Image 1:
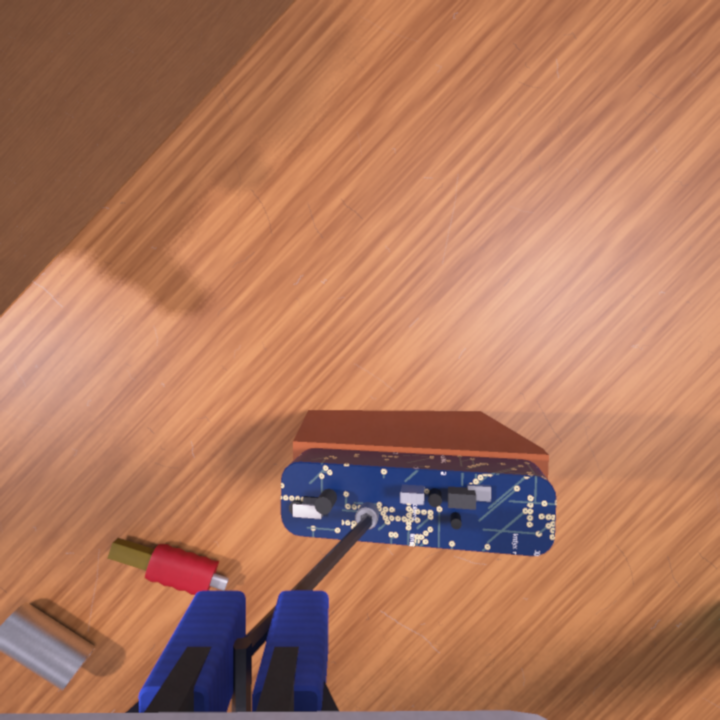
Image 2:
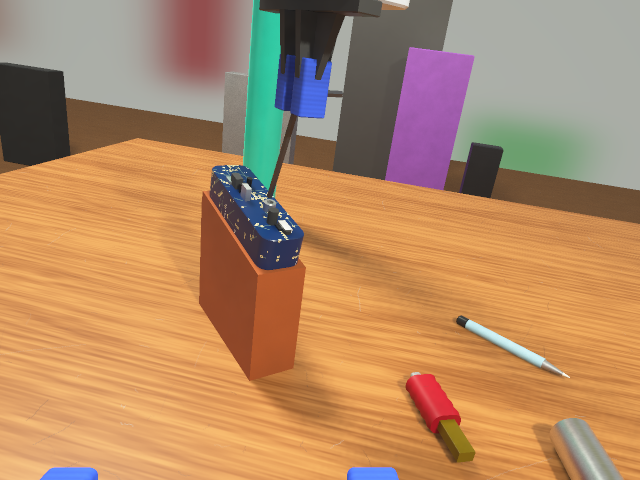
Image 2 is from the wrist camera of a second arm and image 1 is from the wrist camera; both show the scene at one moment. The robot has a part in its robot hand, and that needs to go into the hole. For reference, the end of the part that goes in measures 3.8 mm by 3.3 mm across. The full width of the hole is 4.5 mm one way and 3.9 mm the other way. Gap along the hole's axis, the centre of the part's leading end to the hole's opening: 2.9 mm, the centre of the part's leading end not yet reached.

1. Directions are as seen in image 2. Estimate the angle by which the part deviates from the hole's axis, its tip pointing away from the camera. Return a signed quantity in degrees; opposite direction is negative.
10.9
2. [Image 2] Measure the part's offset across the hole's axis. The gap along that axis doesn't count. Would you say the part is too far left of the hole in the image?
Yes
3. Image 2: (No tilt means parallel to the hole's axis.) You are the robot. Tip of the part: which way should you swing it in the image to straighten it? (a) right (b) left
a
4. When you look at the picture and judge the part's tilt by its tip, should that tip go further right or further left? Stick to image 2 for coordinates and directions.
The tip should go further right.
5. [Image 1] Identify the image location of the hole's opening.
x=366, y=519
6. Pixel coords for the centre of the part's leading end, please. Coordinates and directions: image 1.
x=367, y=521
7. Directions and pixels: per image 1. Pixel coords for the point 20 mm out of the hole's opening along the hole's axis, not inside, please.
x=356, y=545
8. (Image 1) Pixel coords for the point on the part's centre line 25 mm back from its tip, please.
x=337, y=553
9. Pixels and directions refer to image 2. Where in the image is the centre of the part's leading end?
x=269, y=196
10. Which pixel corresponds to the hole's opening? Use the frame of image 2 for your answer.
x=270, y=201
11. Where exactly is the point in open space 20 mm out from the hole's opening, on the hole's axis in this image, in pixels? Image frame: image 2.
x=275, y=172
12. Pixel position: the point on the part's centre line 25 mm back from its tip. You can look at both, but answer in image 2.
x=279, y=163
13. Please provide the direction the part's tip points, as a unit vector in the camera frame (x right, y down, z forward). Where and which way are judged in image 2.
[-0.30, 0.69, 0.66]
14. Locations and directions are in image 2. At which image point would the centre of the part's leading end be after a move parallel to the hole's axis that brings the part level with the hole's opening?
x=268, y=201
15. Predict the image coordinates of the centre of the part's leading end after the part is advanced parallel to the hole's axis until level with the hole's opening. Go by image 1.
x=369, y=517
